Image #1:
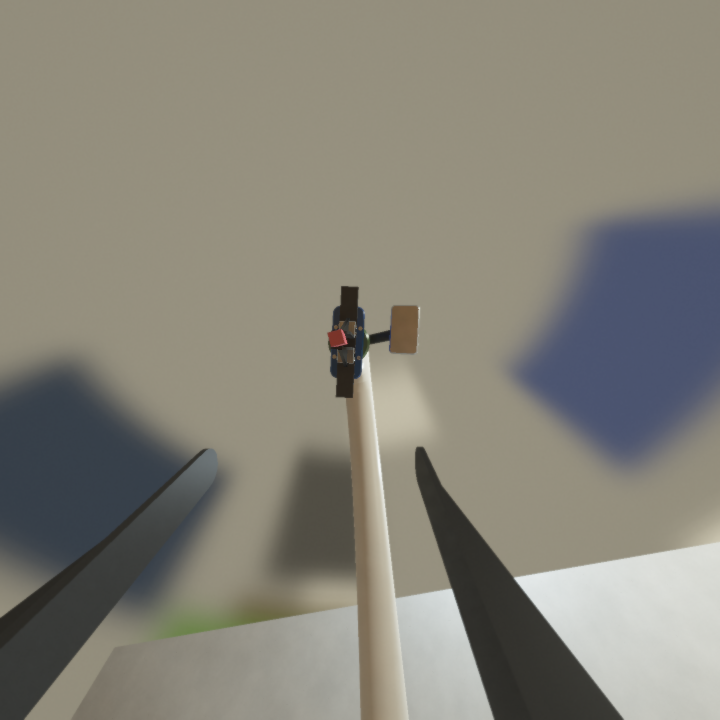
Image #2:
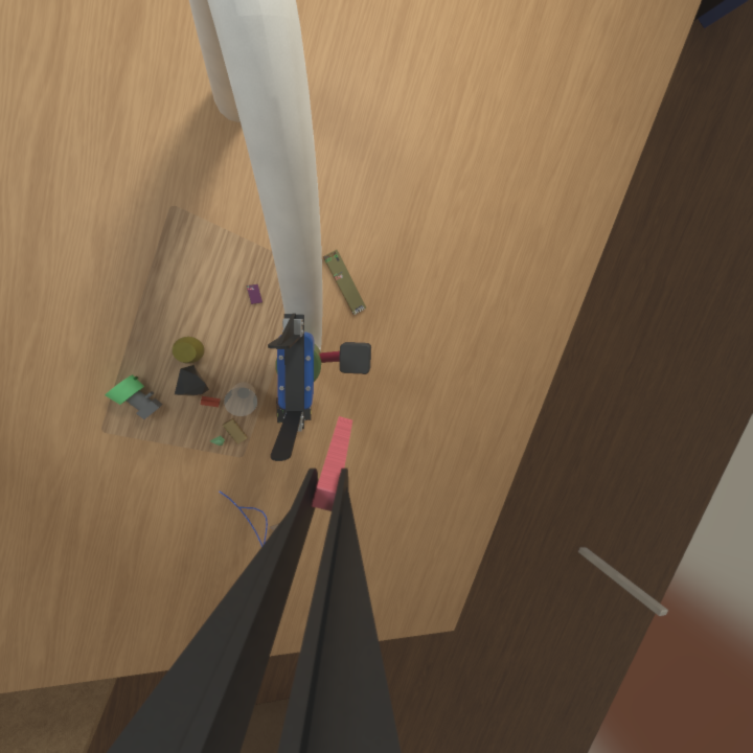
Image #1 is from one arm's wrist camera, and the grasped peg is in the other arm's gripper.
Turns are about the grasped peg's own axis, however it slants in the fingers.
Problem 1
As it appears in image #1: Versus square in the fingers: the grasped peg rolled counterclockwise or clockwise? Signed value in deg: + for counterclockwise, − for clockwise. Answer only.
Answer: +18
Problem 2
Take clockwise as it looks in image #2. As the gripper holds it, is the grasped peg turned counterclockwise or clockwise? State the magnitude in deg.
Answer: 18 deg clockwise
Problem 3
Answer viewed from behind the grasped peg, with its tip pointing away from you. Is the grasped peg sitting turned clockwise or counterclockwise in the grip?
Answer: Clockwise
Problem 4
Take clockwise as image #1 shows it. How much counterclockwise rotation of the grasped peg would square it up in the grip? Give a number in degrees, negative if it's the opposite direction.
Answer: -18
